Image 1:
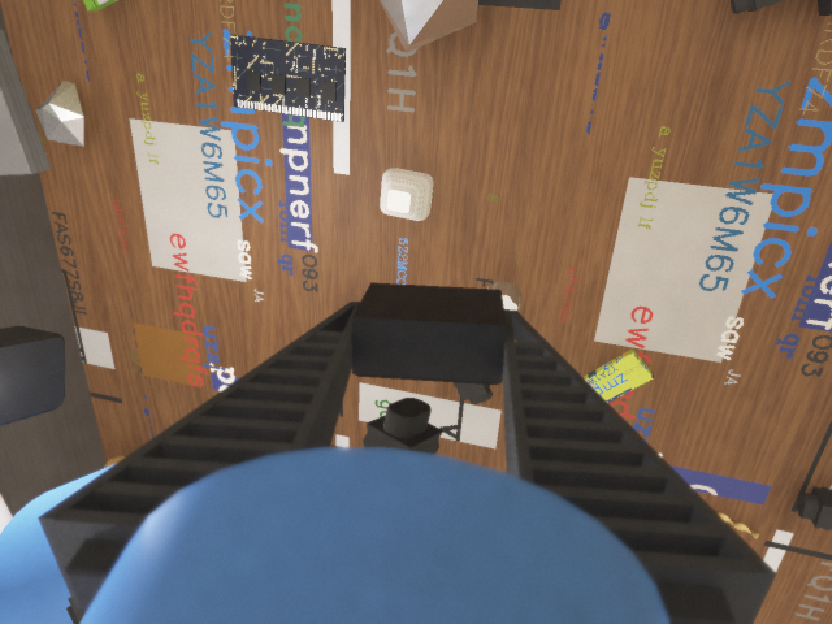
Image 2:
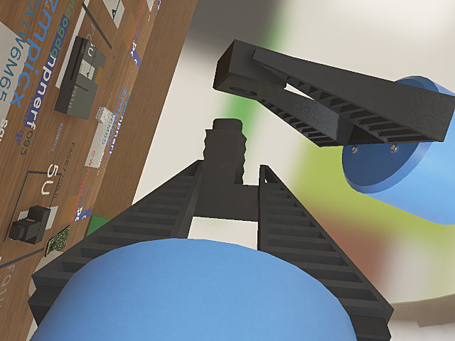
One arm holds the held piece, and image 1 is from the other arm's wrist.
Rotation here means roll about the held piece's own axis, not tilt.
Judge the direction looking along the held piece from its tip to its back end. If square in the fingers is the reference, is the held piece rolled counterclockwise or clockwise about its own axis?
clockwise
